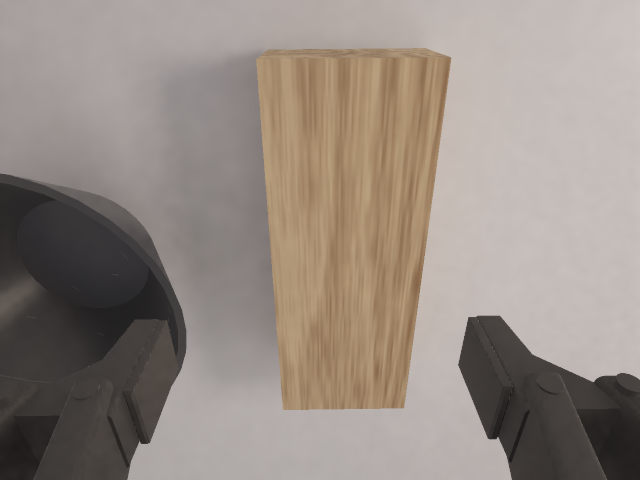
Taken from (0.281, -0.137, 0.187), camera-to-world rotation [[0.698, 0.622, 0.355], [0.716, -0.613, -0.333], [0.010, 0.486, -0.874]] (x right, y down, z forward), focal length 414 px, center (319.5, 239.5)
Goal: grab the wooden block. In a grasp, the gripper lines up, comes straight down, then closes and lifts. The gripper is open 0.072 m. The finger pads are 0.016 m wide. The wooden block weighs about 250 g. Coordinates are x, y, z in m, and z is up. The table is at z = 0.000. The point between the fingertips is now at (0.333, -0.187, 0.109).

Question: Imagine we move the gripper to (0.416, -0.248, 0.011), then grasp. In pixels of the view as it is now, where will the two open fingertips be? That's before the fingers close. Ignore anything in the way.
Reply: (279, 355) and (403, 354)

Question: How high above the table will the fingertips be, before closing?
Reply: 0.011 m

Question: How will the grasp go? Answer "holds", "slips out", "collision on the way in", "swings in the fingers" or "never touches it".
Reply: holds
